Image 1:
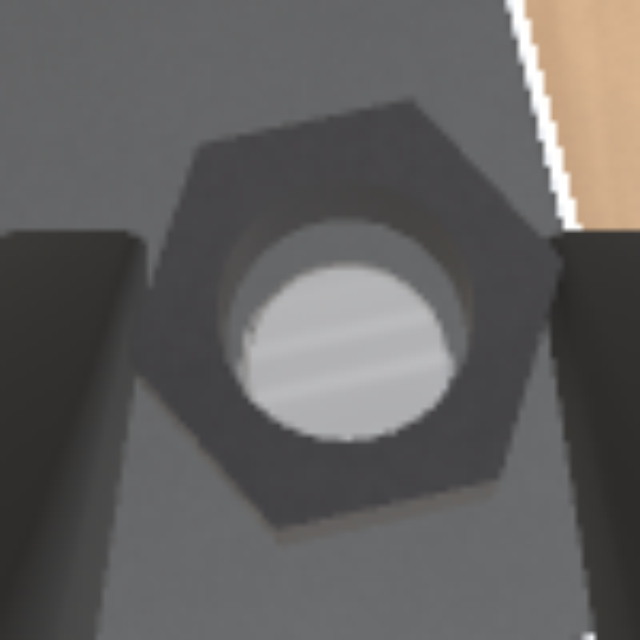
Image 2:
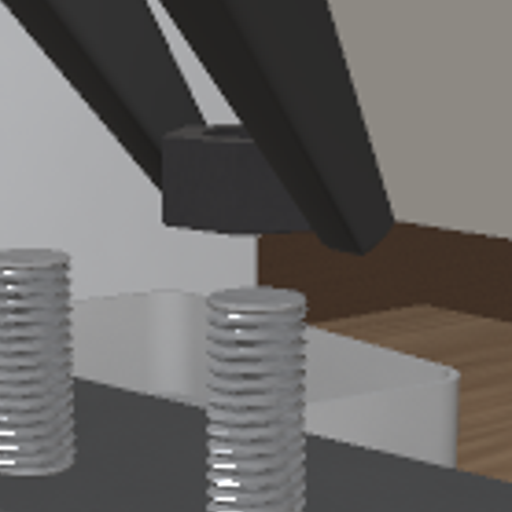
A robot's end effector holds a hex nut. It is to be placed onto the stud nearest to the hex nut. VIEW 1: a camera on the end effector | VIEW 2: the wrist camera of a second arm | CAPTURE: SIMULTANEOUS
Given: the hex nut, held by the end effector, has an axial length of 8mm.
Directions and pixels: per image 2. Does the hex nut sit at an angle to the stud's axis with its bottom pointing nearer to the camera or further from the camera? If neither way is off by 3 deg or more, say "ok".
ok
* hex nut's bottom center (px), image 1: x=346, y=339
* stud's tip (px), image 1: x=345, y=364
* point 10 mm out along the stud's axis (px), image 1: x=345, y=329
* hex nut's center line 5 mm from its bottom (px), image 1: x=345, y=321
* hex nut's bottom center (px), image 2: x=257, y=221
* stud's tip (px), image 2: x=256, y=296
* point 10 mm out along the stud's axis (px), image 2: x=257, y=193
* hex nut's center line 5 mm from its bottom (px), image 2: x=257, y=169
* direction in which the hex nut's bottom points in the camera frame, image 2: [0.01, 0.97, 0.22]
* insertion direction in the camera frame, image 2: [0.00, 0.98, 0.22]
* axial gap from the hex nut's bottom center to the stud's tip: 7 mm
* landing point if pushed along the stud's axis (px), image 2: x=256, y=296
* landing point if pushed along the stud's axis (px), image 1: x=346, y=364
